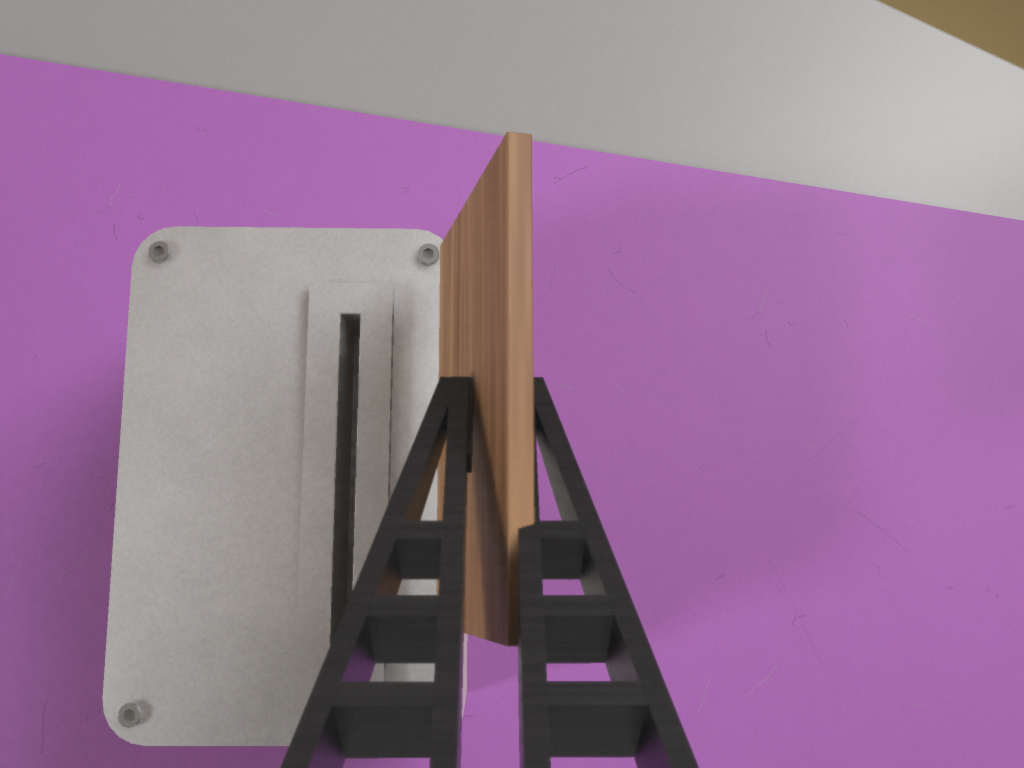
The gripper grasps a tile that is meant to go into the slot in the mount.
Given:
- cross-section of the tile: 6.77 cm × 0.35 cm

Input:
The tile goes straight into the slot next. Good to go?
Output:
Not yet. Tilt the tile's rear end 13 degrees left, pivoting on its leading end. Shift the tile 20 mm left and 10 mm down in the image. Then push it straight in.
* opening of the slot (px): (344, 491)
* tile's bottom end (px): (447, 428)
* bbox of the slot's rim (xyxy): [328, 313, 360, 679]
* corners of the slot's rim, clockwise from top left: (340, 313), (360, 313), (349, 679), (328, 679)
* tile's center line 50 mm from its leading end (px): (520, 376)
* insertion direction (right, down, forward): [-0.02, 0.16, 0.99]
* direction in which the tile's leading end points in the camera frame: [-0.25, 0.18, 0.95]
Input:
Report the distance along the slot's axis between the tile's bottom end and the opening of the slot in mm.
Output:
Can't tell exactly when looking along the axis: about 5 to 25 mm. A look from the side would settle it.
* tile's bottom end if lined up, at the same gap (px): (335, 487)
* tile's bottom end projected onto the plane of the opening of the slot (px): (450, 435)
